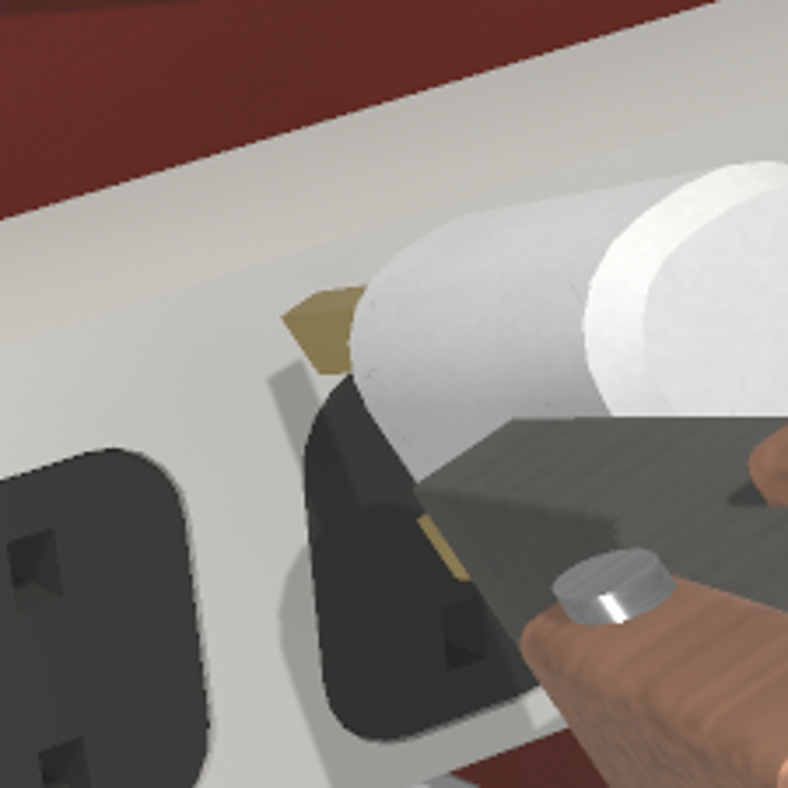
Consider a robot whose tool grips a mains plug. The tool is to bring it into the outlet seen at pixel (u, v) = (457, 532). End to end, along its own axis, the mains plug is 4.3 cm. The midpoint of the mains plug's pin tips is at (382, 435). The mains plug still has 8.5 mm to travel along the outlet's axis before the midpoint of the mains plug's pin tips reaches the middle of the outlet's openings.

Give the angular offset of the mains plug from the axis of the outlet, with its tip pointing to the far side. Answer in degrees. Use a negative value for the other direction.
14.0
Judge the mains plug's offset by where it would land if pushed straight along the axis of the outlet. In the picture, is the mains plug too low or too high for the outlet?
It's too high in the picture.
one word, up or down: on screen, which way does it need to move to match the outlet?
down
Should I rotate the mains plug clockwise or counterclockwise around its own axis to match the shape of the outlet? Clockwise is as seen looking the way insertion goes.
Clockwise
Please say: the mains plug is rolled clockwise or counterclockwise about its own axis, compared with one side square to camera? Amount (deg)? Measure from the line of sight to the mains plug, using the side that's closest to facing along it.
Counterclockwise, 34.2°
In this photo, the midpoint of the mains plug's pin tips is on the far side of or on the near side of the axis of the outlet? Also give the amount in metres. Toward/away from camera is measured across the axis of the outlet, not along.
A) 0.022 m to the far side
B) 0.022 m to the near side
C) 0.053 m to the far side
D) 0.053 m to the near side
B
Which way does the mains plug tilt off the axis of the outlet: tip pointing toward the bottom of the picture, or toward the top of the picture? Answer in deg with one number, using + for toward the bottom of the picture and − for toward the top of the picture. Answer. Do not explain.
8.5
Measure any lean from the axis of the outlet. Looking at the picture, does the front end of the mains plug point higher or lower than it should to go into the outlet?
lower
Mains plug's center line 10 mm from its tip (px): (465, 435)
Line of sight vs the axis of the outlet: 49.9°
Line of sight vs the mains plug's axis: 34.6°
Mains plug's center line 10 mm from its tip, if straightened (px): (484, 459)
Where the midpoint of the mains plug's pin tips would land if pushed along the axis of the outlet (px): (306, 416)
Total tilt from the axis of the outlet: 16.4°
